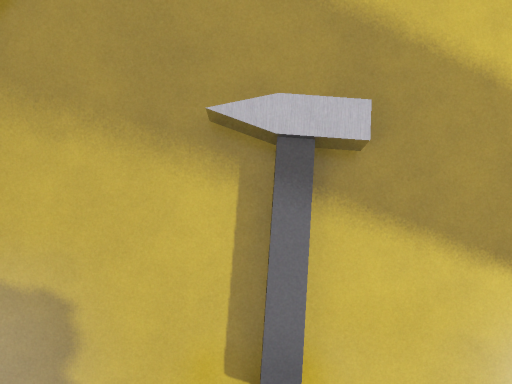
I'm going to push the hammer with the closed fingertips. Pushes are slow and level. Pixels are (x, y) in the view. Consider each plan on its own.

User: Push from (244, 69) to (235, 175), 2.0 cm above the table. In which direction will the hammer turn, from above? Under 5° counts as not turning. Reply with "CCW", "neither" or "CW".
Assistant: CCW

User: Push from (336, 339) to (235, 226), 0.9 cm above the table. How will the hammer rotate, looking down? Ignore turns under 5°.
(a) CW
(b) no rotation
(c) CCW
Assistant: a

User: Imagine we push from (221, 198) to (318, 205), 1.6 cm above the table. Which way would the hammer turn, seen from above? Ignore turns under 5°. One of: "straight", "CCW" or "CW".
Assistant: CCW
